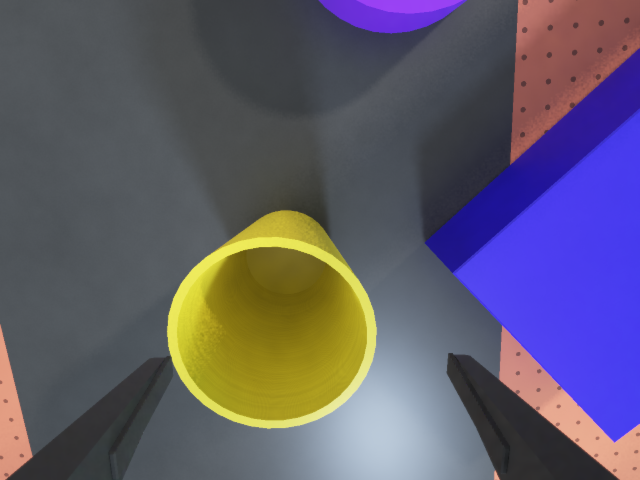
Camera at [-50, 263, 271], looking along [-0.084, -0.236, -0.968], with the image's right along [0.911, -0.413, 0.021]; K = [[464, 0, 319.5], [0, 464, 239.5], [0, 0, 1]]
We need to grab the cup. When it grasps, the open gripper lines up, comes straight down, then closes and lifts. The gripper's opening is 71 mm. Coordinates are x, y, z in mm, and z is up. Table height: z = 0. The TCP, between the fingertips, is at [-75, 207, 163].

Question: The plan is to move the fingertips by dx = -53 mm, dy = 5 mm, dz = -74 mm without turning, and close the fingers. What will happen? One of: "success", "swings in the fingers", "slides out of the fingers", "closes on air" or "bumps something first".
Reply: success

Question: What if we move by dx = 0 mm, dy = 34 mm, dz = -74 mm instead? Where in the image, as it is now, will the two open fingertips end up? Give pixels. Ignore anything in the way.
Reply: [184, 199] and [363, 198]

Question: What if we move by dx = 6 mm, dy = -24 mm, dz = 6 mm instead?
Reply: [231, 443] and [506, 439]
